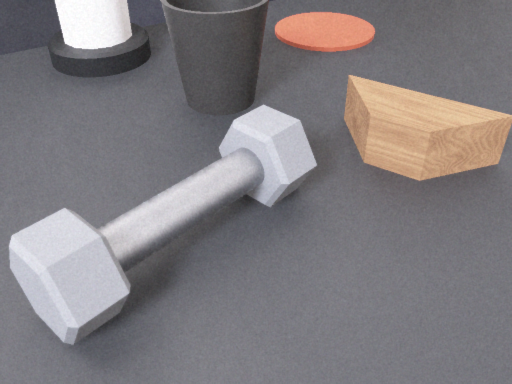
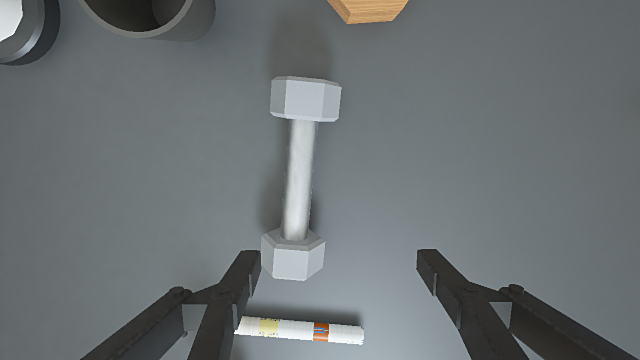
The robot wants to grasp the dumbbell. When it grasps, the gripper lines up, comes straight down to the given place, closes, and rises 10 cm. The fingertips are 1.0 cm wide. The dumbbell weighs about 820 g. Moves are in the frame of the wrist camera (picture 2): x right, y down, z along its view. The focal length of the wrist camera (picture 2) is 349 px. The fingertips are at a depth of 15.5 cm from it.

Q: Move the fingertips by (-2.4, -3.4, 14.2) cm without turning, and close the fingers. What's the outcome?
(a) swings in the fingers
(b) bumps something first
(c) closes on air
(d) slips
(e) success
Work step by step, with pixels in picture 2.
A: Open fingertips: (260, 181) and (341, 181)
Their height above the table: 1.9 cm
Way in: clear.
The fingers overlap it by 1.7 cm from their tips.
Width at the pads: 2.4 cm
Once gripped, the pads press on it about 5° from head-on.
Weight: about 820 g
Center of mass: (298, 179), 0.3 cm horizontally from the middle of where it's gripped
The pads can hold that.
Answer: e
